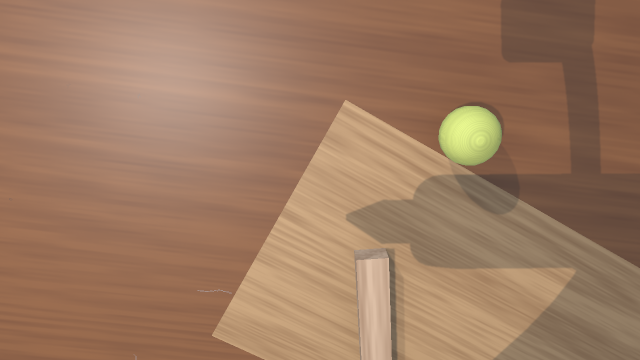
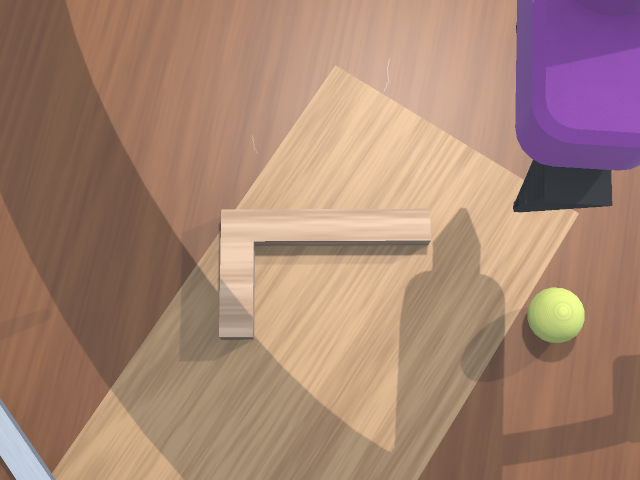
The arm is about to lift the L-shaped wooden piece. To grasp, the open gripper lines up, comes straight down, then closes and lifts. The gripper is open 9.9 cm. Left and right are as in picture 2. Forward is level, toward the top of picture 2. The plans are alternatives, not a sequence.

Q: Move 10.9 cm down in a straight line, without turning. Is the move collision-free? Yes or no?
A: Yes

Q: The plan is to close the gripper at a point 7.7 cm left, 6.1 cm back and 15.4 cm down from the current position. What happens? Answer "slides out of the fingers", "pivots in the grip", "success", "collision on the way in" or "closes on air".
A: success

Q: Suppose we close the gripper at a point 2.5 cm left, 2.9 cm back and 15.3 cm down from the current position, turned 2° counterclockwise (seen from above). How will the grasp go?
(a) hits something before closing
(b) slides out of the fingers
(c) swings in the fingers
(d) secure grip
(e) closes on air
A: e

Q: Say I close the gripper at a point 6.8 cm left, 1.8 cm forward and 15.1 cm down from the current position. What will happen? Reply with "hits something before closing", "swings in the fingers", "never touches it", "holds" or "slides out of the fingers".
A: hits something before closing

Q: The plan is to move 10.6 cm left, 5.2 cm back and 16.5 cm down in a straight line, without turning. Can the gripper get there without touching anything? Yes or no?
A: No

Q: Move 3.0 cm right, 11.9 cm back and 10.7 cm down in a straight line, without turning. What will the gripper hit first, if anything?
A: Nothing

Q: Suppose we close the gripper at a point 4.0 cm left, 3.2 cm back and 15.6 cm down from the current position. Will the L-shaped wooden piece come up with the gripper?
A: Yes

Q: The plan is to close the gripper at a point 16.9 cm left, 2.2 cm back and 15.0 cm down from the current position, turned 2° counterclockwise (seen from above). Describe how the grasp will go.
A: A finger hits the L-shaped wooden piece on the way in.

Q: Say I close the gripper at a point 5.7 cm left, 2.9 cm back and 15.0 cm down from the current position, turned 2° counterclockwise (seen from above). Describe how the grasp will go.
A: It's held firmly, and lifts cleanly.
